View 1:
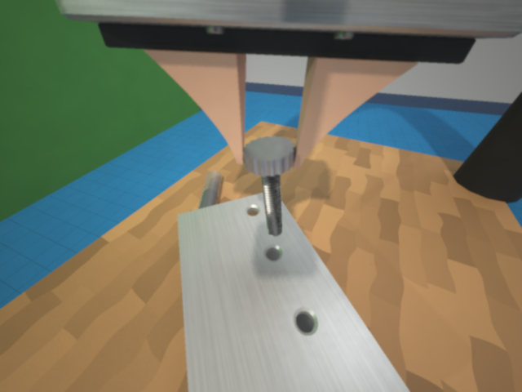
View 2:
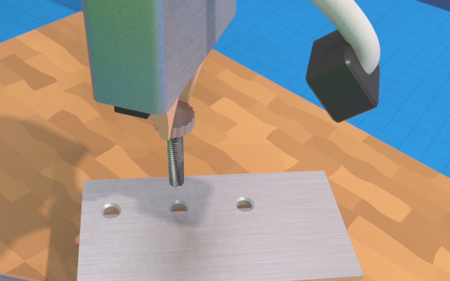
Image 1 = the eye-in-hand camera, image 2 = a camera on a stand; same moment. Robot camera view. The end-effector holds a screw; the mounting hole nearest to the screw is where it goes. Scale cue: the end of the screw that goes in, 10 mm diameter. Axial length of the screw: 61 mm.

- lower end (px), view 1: [274, 230]
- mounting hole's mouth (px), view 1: [273, 252]
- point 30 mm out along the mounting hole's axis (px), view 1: [275, 227]
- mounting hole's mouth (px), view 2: [178, 207]
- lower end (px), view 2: [176, 181]
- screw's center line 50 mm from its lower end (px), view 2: [174, 127]
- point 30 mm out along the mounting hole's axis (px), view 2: [179, 175]
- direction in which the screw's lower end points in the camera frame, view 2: [-0.03, 0.69, 0.72]
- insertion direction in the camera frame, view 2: [-0.07, 0.75, 0.66]
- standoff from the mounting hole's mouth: 24 mm
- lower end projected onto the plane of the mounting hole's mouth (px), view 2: [175, 206]
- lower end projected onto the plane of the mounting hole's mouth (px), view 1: [273, 250]
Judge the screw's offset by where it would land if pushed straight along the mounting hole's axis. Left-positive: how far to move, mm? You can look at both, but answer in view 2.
-2 mm
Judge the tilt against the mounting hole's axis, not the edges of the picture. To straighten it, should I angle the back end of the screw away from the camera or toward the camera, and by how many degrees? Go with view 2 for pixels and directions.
Away from the camera, 5.2 degrees
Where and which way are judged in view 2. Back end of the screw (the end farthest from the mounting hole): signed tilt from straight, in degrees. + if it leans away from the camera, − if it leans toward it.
-5.2°
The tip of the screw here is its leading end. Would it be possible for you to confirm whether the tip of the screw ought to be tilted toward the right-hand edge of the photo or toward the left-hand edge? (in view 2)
It ought to be tilted toward the left-hand edge.
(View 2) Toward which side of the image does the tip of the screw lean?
Right
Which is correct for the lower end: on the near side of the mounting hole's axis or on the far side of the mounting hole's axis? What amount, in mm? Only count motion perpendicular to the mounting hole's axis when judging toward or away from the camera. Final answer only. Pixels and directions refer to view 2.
far side, 1 mm
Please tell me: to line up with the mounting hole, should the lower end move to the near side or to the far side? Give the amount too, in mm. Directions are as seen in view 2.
near side, 1 mm
